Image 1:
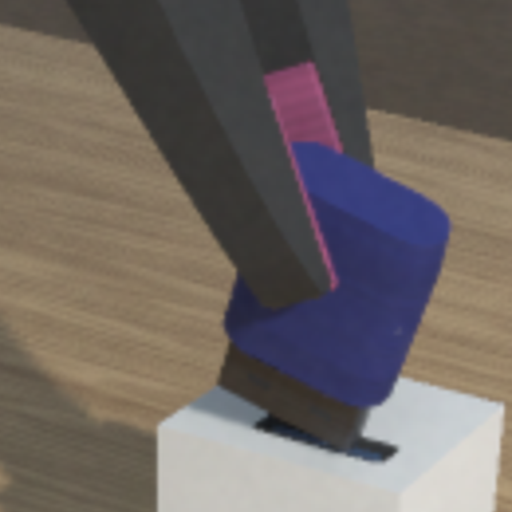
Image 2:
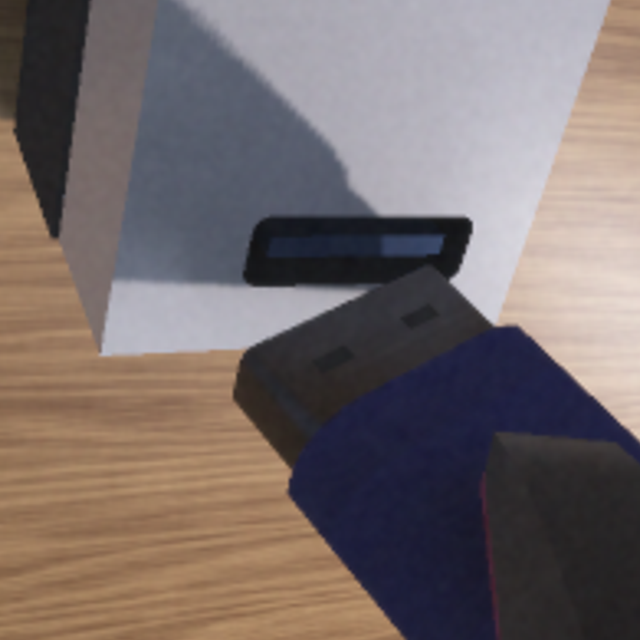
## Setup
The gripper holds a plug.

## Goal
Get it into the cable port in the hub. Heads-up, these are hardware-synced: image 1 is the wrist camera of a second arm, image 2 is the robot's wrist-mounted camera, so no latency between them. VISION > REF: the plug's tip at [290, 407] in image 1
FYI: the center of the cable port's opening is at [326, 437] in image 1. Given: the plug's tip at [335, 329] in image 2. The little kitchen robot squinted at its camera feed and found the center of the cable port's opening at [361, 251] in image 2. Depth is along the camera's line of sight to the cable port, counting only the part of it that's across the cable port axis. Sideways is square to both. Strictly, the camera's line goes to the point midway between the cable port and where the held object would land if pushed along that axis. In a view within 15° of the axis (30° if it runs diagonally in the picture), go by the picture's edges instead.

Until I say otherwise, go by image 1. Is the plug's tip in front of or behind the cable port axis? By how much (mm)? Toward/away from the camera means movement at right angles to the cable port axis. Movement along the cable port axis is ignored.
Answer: 2.2 mm in front

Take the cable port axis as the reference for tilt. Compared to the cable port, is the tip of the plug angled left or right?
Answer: Left.

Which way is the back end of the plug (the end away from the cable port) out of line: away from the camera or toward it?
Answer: Toward it

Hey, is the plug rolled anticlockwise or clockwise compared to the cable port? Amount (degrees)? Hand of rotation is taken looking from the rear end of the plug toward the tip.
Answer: 9° anticlockwise

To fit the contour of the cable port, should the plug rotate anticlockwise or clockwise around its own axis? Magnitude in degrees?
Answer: 9° clockwise

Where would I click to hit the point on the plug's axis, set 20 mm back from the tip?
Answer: [327, 300]

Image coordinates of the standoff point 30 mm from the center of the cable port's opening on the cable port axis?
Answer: [335, 237]

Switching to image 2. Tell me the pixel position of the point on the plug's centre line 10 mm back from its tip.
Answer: [410, 409]

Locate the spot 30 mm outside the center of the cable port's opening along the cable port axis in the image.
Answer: [528, 483]

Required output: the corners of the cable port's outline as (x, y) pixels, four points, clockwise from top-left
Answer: [255, 216], [477, 216], [456, 281], [239, 287]

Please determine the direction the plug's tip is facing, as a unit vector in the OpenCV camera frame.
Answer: [-0.61, -0.62, 0.50]

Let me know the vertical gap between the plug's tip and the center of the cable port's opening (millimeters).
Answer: 5.5

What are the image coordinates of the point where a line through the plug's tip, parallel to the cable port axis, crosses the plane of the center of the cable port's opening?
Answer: [313, 293]

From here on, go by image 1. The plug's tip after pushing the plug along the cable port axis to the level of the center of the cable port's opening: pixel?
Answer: [289, 442]

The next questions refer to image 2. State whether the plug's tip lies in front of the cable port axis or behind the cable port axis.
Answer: behind
